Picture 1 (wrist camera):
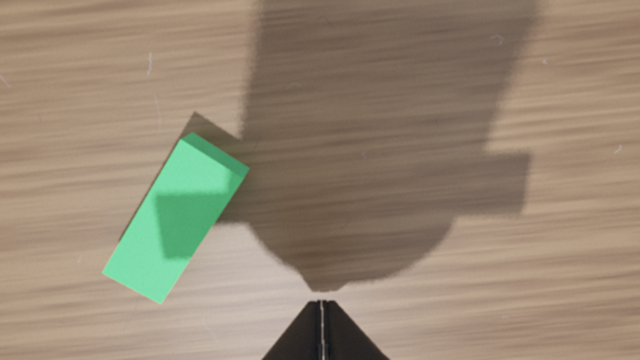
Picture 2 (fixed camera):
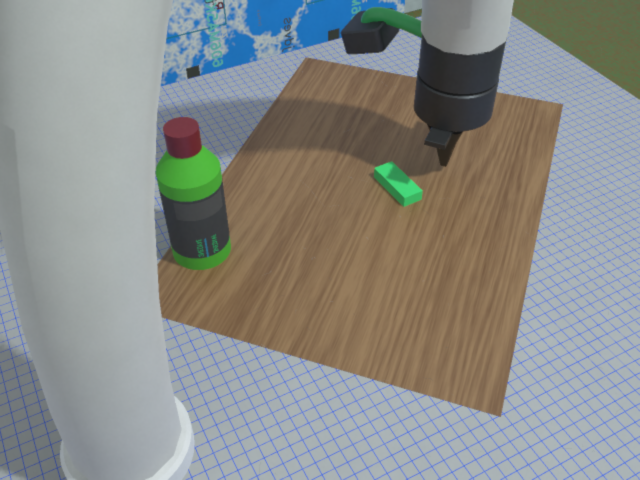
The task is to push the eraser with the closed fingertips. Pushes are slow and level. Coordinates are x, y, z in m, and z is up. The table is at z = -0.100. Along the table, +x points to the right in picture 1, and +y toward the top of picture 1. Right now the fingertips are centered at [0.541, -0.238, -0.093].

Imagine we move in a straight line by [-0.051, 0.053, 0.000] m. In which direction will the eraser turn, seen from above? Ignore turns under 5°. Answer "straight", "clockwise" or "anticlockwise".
anticlockwise

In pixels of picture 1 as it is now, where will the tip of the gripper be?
[155, 162]
